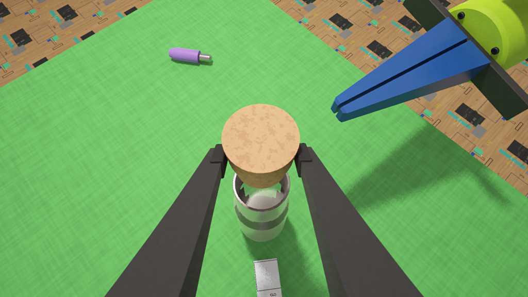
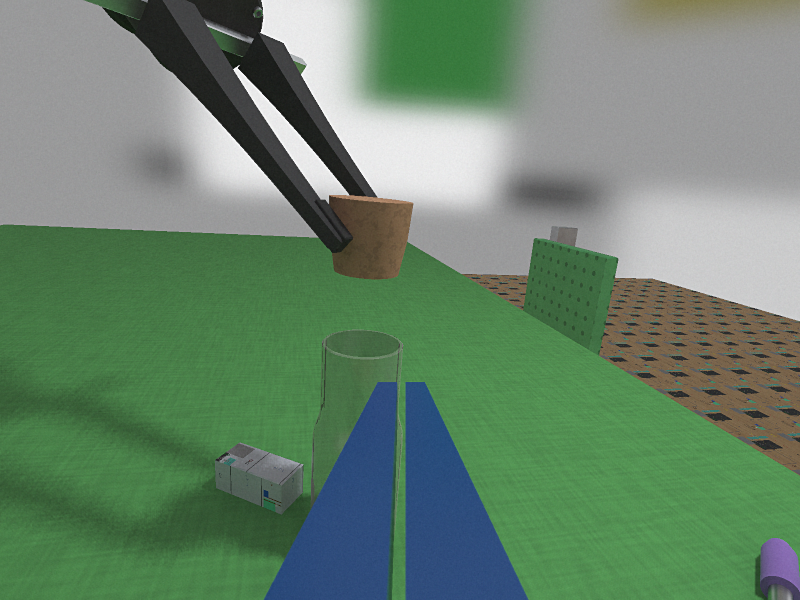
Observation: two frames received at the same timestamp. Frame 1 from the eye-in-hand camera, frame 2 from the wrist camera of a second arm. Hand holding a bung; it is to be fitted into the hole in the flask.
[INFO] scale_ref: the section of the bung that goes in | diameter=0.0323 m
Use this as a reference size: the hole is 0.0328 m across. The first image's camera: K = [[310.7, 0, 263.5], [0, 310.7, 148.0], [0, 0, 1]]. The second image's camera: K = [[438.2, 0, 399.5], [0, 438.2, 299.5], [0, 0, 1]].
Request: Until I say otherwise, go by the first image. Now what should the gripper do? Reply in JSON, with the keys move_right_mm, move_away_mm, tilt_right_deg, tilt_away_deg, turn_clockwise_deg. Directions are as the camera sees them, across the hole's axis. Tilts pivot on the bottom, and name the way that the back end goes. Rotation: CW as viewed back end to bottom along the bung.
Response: {"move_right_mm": 0.0, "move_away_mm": 0.2, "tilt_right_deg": 0, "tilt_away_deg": -1, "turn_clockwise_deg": 0}
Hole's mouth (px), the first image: [261, 182]
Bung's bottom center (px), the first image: [261, 163]
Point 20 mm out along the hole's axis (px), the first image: [261, 171]
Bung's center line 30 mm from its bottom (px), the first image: [260, 136]
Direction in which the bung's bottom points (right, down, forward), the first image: [0.00, 0.44, 0.90]
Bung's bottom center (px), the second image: [366, 271]
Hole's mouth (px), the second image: [362, 342]
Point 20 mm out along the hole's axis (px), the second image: [365, 298]
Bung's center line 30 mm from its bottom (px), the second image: [371, 199]
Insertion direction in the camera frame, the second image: [-0.07, 0.96, 0.26]
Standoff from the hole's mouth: 32 mm
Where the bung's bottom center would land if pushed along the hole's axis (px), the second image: [362, 342]
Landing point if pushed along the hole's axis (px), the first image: [261, 183]
